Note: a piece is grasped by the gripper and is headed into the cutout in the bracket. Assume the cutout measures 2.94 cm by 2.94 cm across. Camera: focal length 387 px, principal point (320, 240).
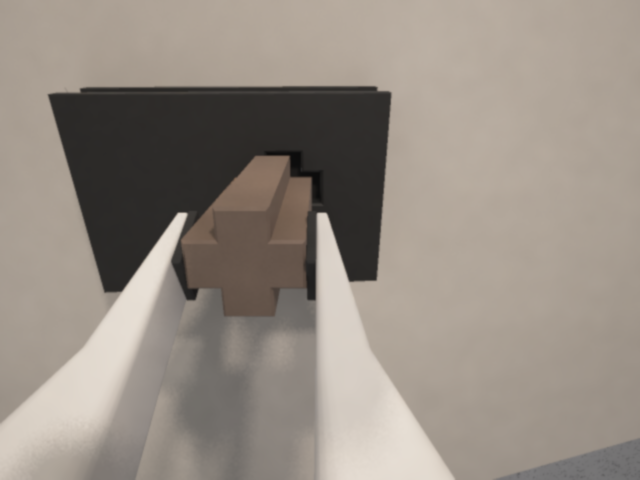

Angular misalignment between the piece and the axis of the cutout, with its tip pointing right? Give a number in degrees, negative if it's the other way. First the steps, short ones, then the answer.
Tip at (274, 193)
50 mm back along its center line: (254, 242)
If it were straight, that would be at (271, 253)
The difference has a component of 16.8 px left
At about 3.73 px/mm, that's 16.8 / 3.73 = 4.5 mm
Its back end leans asin(4.5 / 50) = 5° that way, so its tip points right
So: 5

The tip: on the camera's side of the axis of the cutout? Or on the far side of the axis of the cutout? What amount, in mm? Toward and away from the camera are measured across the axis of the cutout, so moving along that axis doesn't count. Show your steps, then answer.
Tip at (274, 193), cutout at (285, 189)
Gap along the axis ≈ 5.2 mm
Pushed straight in, it lands at (274, 188)
Its miss has a component of 0.2 px towards the camera
Scale that way ≈ 2.38 px/mm
Offset = 0.2 / 2.38 = 0.1 mm
So: Camera's side, 0.1 mm

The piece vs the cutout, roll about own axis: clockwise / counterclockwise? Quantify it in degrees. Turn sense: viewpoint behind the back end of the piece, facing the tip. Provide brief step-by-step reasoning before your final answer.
Across its tip, its midline runs from (239, 193) to (309, 193)
Matched to the cutout, that would run from (239, 193) to (309, 193)
So it's rolled about 0°
So: 0°

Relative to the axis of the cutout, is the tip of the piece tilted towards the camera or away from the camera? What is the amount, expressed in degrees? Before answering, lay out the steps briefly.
Tip at (274, 193)
50 mm back along its center line: (254, 242)
If it were straight, that would be at (271, 253)
The difference has a component of 9.6 px towards the camera
At about 3.29 px/mm, that's 9.6 / 3.29 = 2.9 mm
Its back end leans asin(2.9 / 50) = 3° that way, so its tip points away from the camera
So: Away, 3°

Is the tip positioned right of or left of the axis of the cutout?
Left

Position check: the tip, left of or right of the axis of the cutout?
Left
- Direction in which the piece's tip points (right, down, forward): [0.00, -0.38, 0.93]
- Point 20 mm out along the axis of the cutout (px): (285, 207)
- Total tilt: 6°
